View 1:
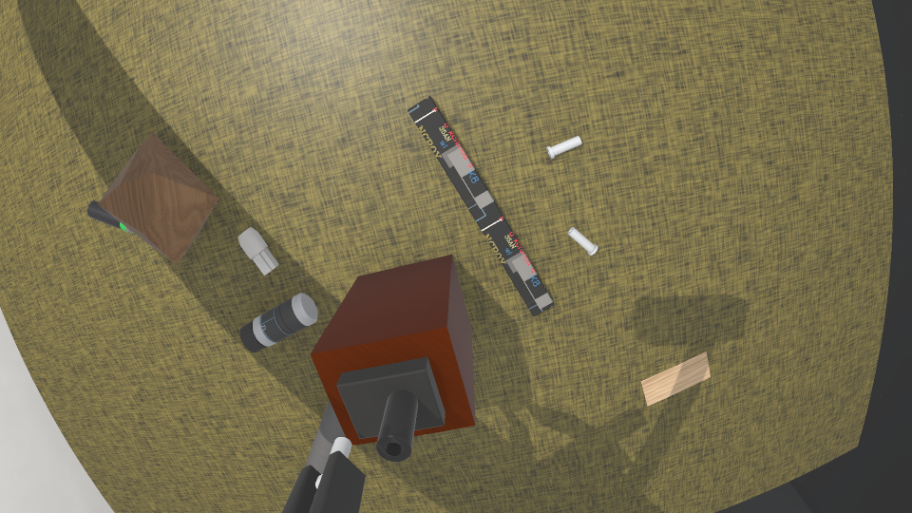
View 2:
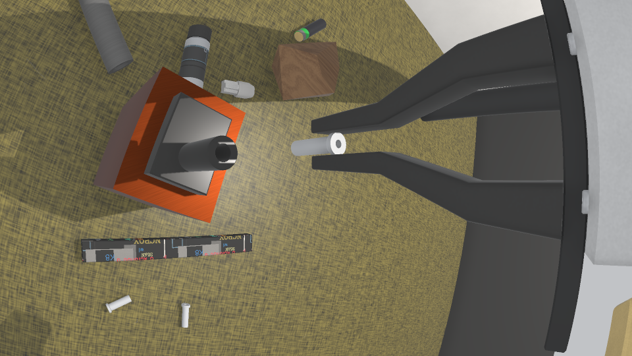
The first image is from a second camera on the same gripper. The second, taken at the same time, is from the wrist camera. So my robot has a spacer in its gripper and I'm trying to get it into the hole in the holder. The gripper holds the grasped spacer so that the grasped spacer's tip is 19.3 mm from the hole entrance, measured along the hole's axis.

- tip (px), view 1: [343, 443]
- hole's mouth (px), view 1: [393, 449]
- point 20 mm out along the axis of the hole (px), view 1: [386, 484]
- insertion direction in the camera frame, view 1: [0.01, -0.28, 0.96]
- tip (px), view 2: [296, 148]
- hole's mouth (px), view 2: [223, 152]
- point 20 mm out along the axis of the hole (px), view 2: [249, 149]
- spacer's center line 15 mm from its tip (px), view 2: [323, 145]
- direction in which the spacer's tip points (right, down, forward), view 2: [-0.70, 0.01, 0.71]
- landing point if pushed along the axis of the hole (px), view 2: [268, 151]
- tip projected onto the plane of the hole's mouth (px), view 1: [353, 412]
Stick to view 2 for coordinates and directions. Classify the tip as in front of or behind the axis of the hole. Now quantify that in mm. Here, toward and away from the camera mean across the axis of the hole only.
22.7 mm behind
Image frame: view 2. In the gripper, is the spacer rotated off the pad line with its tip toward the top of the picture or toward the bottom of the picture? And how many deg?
0°
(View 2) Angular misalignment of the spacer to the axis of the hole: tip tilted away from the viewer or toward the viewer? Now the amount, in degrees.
0°
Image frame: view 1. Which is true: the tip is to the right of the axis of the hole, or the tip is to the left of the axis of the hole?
left
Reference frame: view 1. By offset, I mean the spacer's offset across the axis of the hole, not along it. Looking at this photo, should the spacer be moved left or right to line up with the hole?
It should be moved right.
